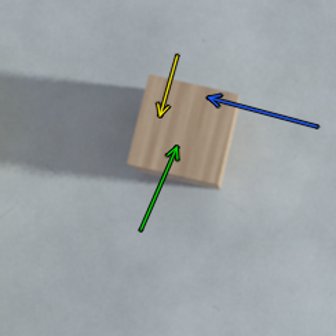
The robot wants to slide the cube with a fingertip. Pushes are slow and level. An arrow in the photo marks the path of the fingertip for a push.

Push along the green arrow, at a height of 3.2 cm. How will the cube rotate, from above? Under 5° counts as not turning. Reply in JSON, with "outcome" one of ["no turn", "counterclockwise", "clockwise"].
{"outcome": "no turn"}
